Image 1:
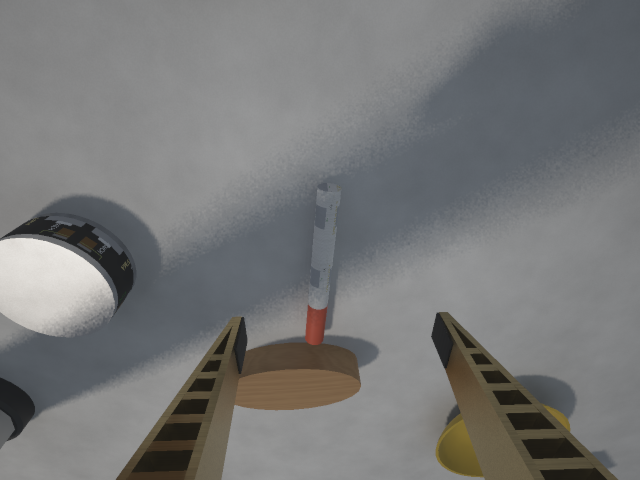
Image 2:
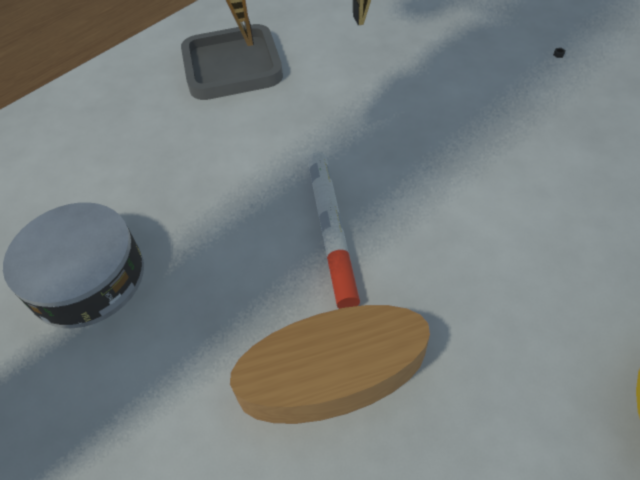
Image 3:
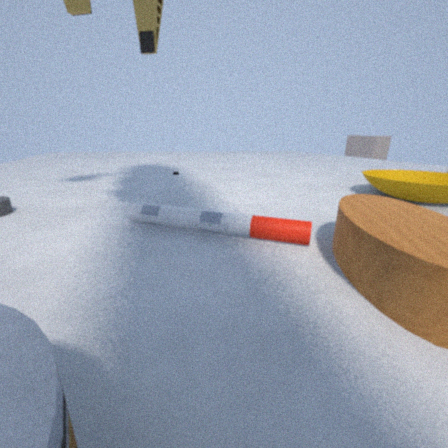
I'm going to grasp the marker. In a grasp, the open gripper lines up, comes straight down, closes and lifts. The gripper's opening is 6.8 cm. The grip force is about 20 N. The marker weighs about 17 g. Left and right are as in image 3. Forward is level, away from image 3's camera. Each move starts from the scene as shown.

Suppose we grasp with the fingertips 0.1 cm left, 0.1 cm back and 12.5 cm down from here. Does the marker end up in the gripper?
Yes.

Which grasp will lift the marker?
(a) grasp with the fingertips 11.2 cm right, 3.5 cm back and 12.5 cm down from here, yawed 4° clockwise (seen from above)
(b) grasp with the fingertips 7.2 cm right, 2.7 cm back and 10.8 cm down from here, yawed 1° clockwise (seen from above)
(a)

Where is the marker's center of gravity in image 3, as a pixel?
(213, 221)
